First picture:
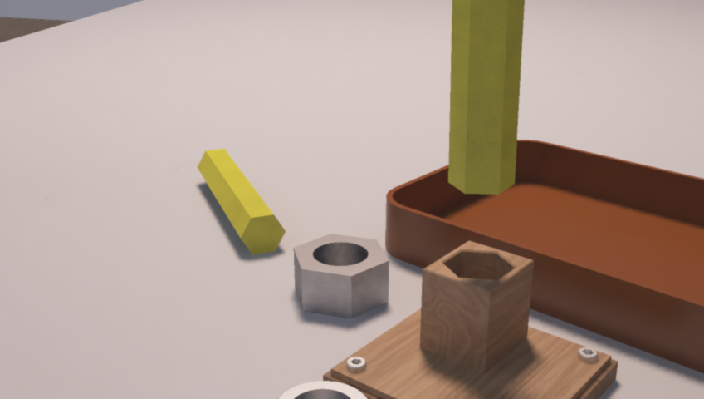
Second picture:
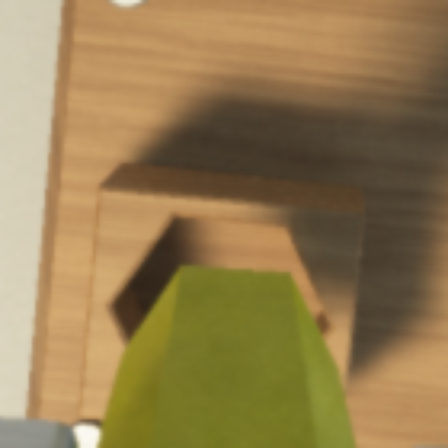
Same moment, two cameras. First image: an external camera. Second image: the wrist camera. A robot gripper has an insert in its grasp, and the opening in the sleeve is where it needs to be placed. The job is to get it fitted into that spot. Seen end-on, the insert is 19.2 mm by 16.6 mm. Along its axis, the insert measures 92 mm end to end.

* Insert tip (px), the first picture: [481, 182]
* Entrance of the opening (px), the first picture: [478, 264]
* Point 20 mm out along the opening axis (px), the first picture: [482, 203]
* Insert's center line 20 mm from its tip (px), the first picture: [483, 117]
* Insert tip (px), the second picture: [230, 361]
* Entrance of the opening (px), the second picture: [220, 316]
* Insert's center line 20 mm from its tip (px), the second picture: [229, 404]
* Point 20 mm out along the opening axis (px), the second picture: [211, 349]
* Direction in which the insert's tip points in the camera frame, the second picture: [-0.08, -0.13, 0.99]
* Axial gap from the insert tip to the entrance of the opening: 27.2 mm
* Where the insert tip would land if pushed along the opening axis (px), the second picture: [241, 315]
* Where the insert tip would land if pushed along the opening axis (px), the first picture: [476, 266]
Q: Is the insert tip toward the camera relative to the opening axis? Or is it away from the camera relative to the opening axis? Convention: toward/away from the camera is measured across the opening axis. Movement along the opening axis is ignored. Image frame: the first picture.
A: Toward
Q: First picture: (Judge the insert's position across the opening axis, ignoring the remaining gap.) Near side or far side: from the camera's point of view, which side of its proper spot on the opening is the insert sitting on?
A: Near side
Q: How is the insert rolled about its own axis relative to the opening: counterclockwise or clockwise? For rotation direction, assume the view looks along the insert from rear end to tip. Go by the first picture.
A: Counterclockwise
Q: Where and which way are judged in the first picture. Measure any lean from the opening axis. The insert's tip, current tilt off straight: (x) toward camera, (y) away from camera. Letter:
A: y
